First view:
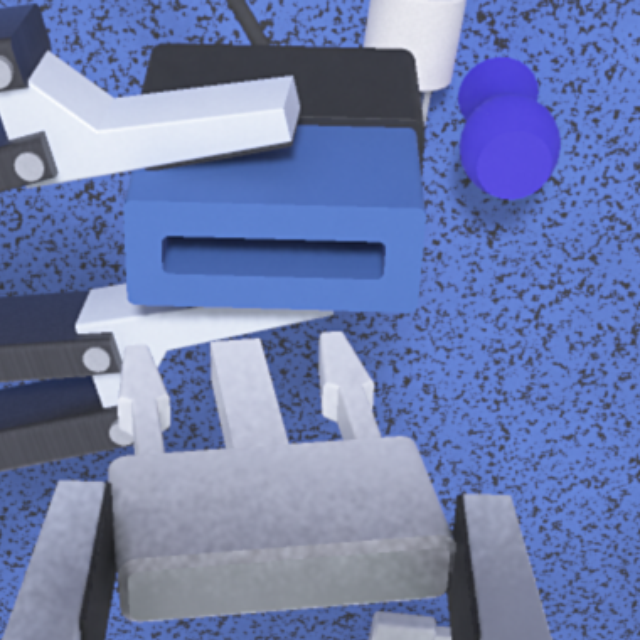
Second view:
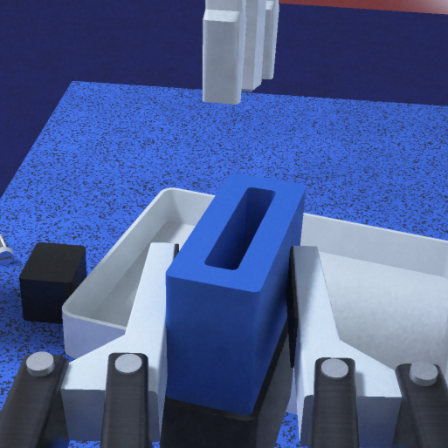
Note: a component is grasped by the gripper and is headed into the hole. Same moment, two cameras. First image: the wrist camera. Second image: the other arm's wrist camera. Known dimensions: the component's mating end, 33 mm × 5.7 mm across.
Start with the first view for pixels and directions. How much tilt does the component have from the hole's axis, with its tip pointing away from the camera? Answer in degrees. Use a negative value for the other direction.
3

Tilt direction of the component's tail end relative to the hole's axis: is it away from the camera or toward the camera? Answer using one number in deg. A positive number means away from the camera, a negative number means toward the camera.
-3

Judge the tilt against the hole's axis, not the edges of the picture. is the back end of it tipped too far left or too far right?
right

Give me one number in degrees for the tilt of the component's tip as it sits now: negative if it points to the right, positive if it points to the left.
+9°

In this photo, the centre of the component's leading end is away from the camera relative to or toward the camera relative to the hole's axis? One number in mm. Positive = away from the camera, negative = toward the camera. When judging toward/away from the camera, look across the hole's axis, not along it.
-0.5
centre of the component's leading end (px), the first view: (234, 357)
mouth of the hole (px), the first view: (273, 257)
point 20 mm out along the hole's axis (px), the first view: (269, 325)
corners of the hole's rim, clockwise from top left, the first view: (161, 235), (386, 241), (383, 280), (162, 273)
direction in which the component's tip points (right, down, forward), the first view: [-0.12, -0.57, 0.81]
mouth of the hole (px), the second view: (243, 224)
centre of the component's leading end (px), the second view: (241, 88)
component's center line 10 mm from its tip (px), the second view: (244, 29)
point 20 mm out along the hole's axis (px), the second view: (248, 131)
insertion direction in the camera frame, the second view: [-0.03, 0.85, 0.53]
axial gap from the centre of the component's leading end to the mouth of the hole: 29.8 mm
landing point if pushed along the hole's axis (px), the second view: (233, 234)
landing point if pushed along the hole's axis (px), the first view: (243, 253)

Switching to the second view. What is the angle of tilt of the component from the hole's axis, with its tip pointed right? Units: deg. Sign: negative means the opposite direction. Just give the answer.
0
